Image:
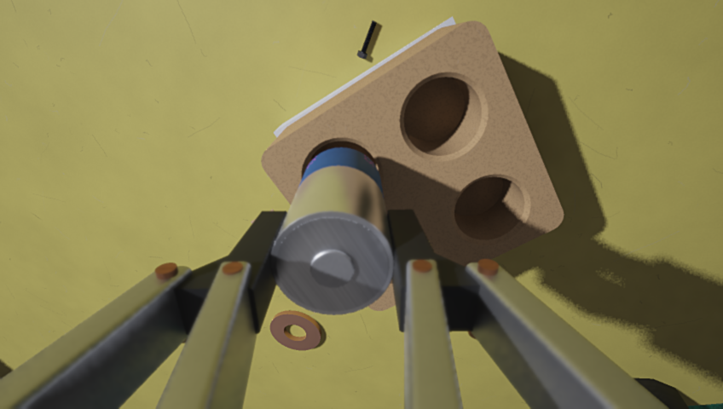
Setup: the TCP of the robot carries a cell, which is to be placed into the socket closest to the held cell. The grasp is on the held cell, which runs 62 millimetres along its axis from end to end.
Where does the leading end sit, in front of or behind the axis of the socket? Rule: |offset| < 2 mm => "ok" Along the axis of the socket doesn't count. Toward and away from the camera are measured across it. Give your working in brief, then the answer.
Leading end at (342, 185), socket at (342, 178)
Gap along the axis ≈ 11.6 mm
Pushed straight in, it lands at (343, 176)
Its miss has a component of 2.2 px toward the viewer
Scale that way ≈ 2.07 px/mm
Offset = 2.2 / 2.07 = 1.1 mm
=> ok
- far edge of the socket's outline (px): (338, 211)
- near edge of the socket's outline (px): (346, 142)
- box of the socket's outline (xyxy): [305, 142, 379, 211]
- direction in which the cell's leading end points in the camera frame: [-0.01, -0.41, 0.91]
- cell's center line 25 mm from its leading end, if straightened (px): (339, 210)
